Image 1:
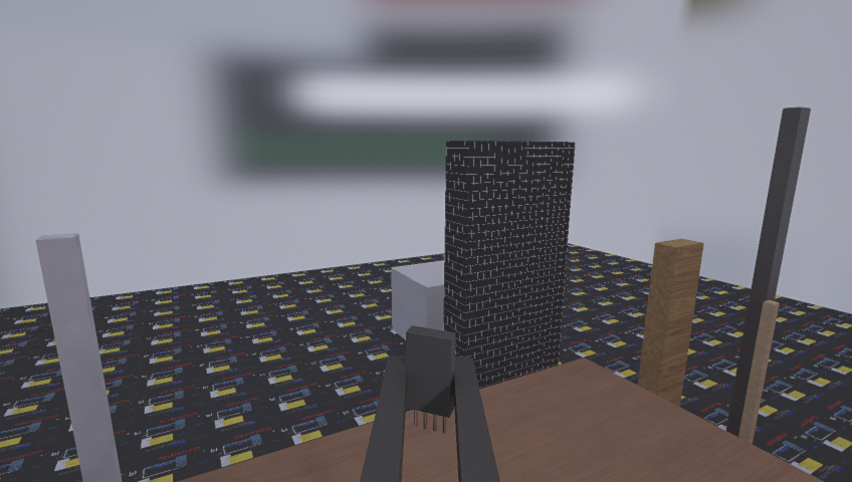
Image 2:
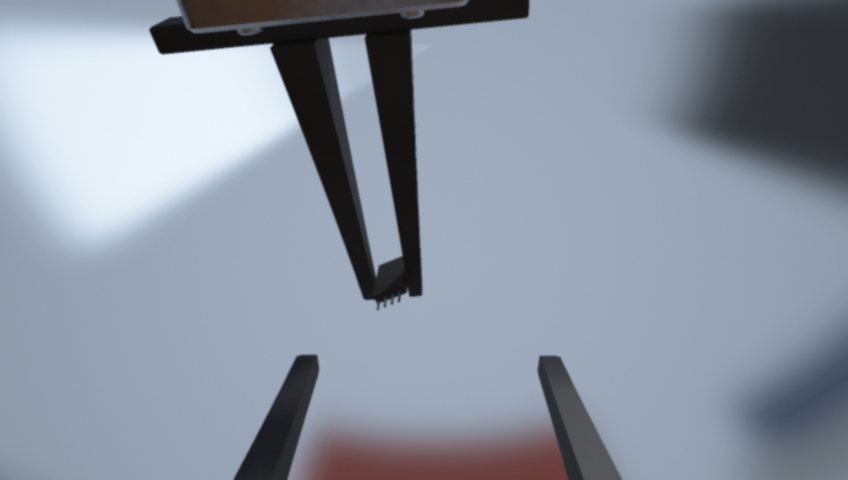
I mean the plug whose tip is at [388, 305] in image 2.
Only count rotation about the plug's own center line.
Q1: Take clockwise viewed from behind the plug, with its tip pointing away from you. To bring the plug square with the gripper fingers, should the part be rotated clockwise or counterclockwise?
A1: counterclockwise
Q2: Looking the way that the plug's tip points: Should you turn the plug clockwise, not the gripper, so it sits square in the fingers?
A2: no
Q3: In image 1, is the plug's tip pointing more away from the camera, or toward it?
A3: away
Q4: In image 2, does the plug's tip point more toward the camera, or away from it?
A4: toward
